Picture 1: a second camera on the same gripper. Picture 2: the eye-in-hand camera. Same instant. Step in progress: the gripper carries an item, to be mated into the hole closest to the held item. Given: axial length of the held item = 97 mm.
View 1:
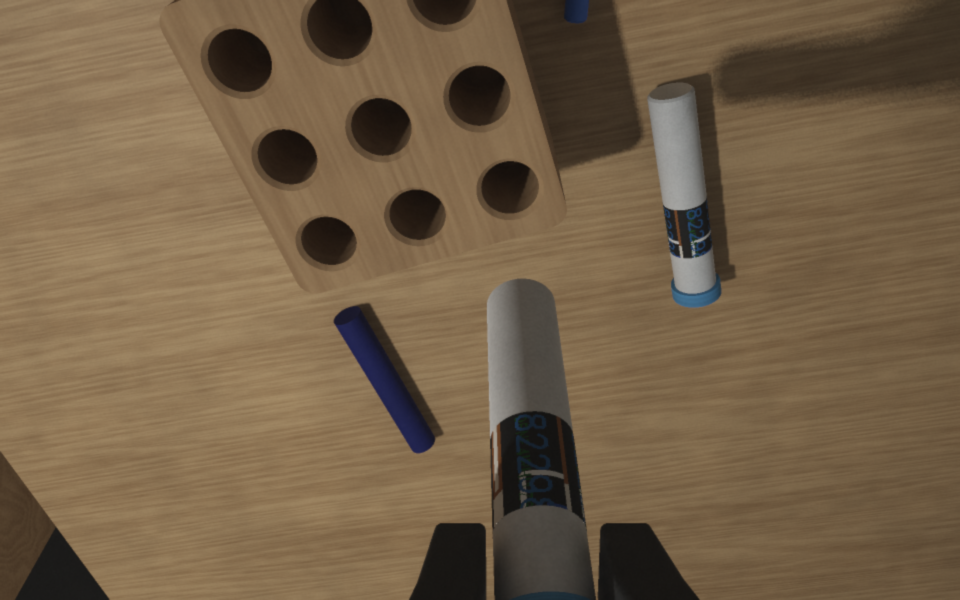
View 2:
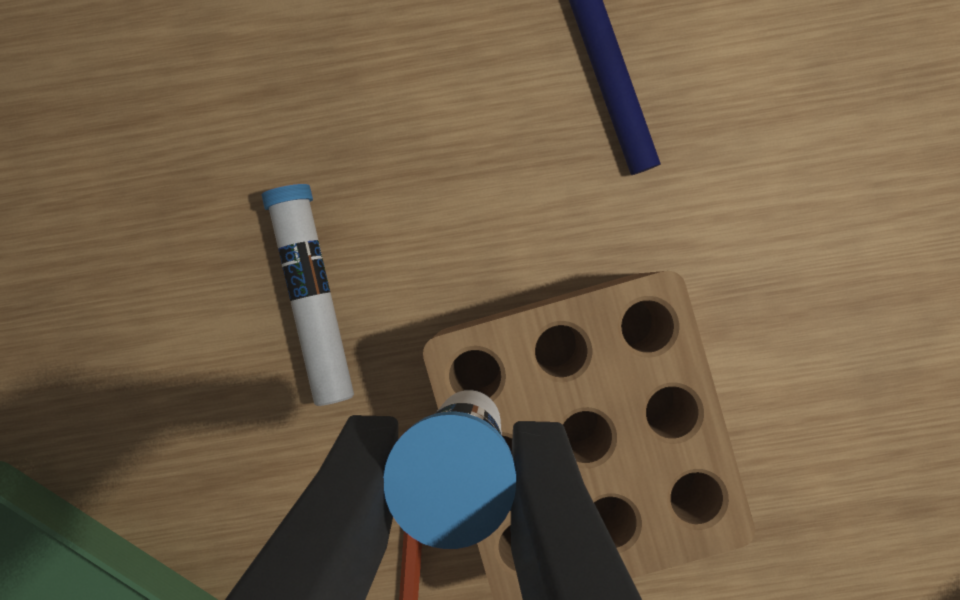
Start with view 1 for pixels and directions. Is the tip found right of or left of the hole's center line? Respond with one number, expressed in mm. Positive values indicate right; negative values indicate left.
0.4

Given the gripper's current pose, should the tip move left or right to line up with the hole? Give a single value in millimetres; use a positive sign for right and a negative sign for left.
-0.4

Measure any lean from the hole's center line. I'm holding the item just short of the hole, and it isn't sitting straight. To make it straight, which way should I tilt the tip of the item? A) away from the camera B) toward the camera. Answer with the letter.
A

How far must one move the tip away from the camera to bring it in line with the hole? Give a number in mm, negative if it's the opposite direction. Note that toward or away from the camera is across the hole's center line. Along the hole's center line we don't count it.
4.0

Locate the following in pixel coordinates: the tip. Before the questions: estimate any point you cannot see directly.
[520, 303]

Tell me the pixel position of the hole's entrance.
[510, 190]

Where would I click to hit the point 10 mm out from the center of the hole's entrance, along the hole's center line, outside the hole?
[511, 202]

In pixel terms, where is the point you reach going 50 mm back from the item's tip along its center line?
[532, 447]

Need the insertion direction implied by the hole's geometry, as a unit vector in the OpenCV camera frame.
[0.00, -0.55, 0.83]

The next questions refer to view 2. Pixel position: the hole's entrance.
[475, 376]

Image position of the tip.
[469, 421]

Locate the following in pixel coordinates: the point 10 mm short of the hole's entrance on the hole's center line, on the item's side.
[474, 379]

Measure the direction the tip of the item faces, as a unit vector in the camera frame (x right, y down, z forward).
[0.02, 0.05, 1.00]

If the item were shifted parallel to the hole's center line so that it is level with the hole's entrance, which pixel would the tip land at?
[474, 386]

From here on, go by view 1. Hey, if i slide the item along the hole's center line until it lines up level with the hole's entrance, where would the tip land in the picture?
[510, 179]
